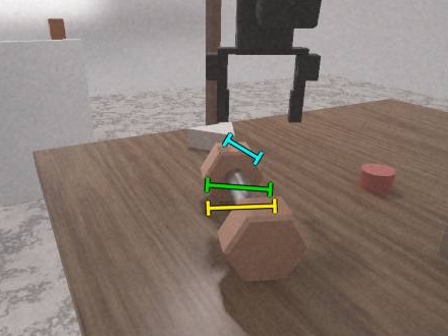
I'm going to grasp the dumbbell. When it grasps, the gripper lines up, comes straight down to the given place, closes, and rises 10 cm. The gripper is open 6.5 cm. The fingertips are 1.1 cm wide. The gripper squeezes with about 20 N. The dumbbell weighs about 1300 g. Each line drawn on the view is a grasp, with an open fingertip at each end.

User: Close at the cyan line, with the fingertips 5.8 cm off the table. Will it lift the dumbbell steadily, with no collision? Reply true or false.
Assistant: false
